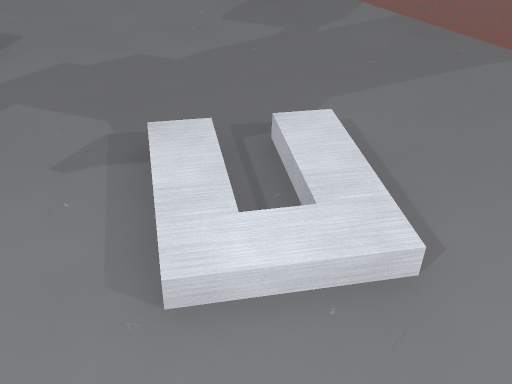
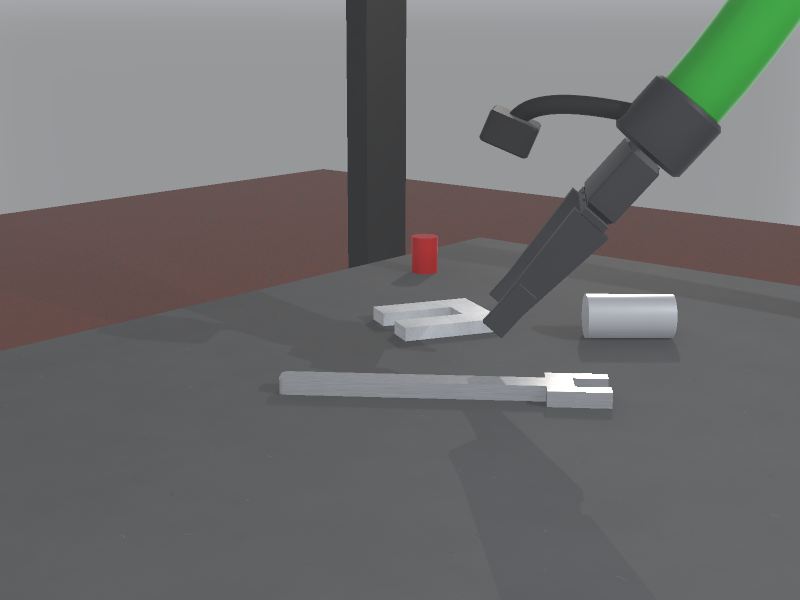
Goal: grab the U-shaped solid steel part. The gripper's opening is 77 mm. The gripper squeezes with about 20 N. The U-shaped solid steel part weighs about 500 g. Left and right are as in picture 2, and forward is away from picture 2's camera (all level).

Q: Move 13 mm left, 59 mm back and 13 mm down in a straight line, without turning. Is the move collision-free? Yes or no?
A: Yes
